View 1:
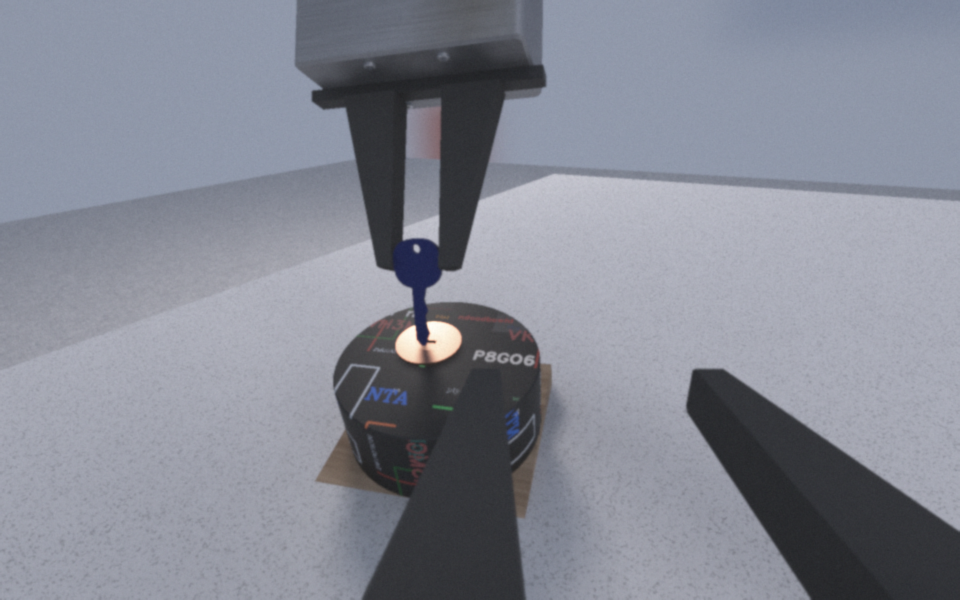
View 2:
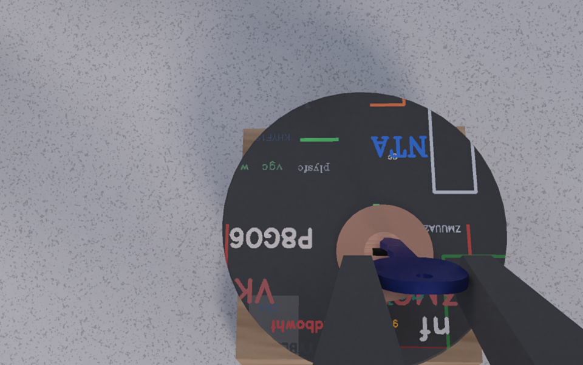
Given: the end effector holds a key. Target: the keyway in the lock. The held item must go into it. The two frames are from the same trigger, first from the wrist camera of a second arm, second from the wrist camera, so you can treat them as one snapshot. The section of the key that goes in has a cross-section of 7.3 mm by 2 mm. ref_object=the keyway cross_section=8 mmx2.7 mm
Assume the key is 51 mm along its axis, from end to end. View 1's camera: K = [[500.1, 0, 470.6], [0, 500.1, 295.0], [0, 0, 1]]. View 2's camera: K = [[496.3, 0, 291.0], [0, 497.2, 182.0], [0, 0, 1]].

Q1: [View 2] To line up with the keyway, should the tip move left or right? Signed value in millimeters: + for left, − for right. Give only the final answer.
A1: 0.9

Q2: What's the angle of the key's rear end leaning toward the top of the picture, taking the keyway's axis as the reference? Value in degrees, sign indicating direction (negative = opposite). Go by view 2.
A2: -19

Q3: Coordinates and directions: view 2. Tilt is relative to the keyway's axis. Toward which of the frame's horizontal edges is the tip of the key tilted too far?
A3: Toward the top edge

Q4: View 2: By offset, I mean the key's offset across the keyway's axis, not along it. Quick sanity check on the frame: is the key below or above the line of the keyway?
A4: Above

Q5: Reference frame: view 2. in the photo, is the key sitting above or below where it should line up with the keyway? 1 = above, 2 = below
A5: 1

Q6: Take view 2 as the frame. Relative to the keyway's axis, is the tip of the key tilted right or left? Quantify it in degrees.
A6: left, 3°

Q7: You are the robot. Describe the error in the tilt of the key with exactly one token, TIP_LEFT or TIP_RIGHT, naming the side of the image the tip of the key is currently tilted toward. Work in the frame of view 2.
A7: TIP_LEFT
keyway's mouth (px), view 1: [428, 341]
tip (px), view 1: [424, 345]
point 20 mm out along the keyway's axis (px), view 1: [423, 307]
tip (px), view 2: [386, 240]
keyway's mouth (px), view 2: [384, 251]
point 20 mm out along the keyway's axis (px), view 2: [392, 245]
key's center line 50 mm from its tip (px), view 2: [428, 286]
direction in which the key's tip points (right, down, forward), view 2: [0.00, -0.10, 1.00]
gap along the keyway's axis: 0.5 mm
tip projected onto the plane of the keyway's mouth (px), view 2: [386, 240]
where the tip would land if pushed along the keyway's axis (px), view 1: [424, 346]
